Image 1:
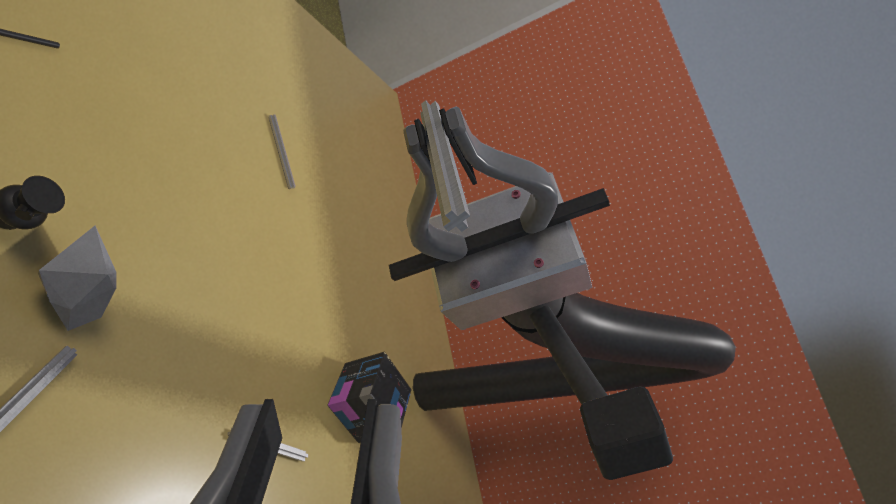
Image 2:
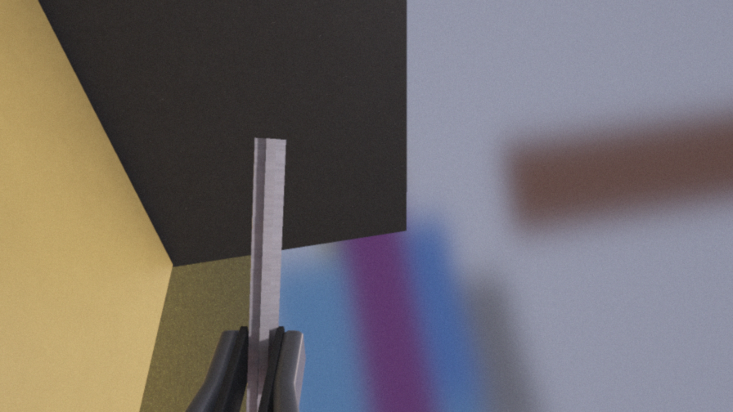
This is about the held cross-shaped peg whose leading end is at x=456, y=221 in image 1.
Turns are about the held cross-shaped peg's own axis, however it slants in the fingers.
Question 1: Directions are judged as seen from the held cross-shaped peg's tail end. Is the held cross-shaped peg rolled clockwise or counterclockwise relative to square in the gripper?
Clockwise
